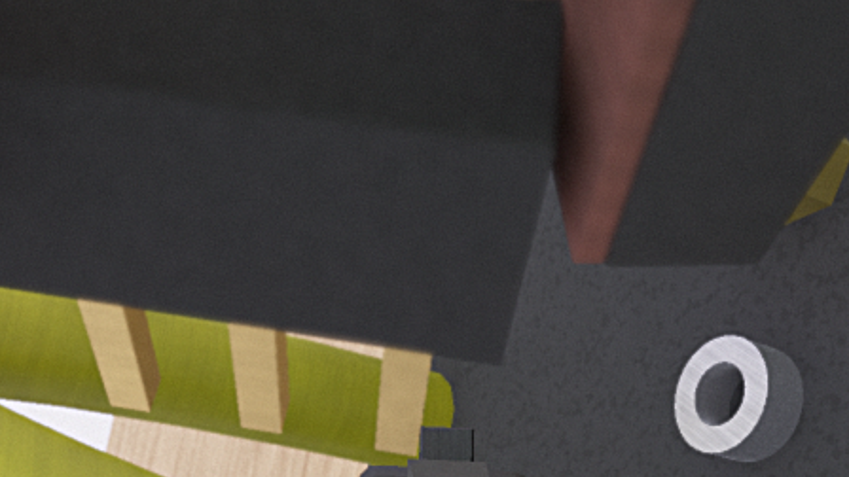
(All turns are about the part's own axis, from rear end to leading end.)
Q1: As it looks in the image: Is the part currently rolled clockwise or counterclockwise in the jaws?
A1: clockwise

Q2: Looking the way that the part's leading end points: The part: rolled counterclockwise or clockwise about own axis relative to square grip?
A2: clockwise
